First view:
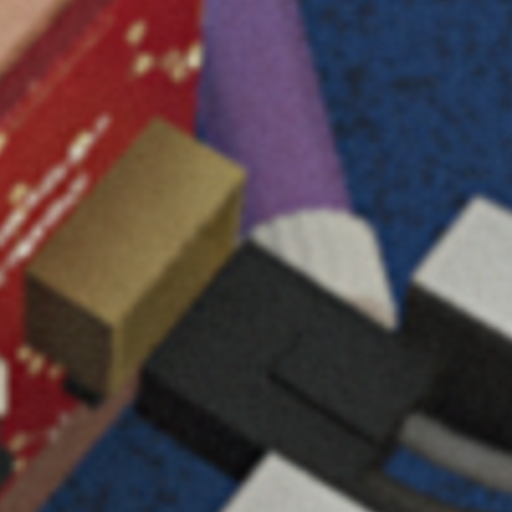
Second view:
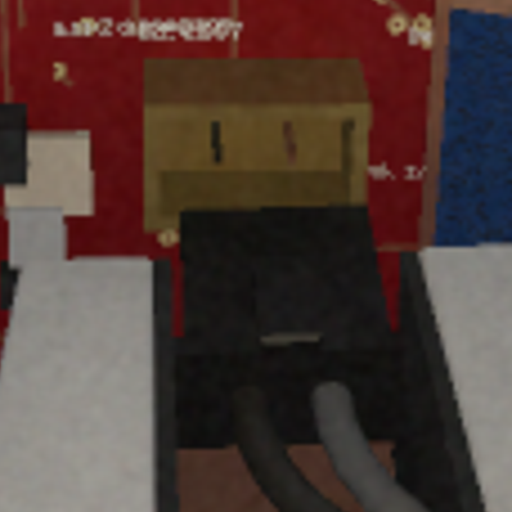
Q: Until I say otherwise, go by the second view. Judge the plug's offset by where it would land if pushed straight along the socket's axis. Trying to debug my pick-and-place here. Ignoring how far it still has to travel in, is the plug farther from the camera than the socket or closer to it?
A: Farther
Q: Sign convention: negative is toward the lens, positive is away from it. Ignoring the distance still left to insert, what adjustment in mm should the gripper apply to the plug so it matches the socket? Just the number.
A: -7.3
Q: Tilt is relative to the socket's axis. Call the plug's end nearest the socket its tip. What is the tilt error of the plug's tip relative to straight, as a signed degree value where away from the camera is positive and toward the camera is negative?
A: -4°
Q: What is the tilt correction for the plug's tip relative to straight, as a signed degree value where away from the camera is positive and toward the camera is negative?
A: +4°
